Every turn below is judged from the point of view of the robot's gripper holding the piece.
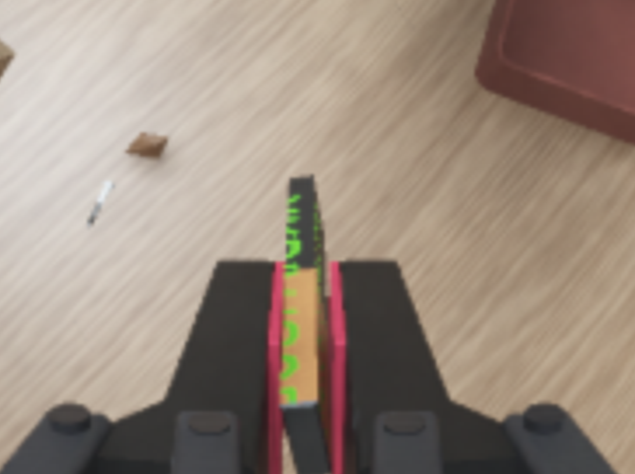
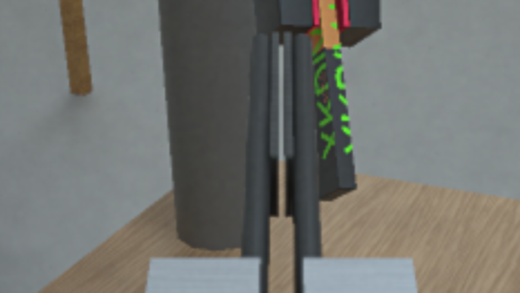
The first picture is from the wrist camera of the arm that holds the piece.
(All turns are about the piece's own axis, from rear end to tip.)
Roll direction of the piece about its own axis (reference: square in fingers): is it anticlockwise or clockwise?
Anticlockwise
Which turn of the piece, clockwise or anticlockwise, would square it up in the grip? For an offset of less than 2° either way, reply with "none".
Clockwise
